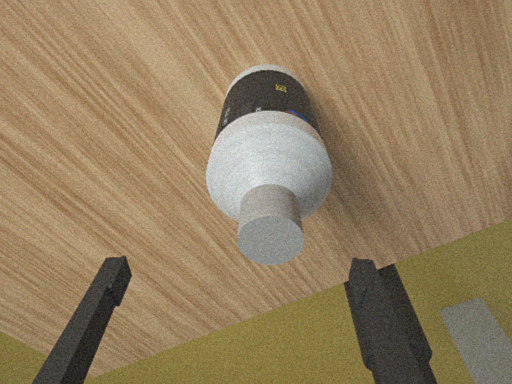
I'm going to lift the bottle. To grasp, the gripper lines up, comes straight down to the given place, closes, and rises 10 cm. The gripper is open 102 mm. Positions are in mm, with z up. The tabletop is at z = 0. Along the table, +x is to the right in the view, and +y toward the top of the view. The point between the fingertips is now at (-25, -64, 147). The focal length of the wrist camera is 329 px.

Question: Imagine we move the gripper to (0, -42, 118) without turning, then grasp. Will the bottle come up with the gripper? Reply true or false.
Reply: true

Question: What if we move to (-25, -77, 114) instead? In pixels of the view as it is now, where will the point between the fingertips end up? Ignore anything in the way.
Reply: (243, 237)

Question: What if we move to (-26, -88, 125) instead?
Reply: (240, 265)
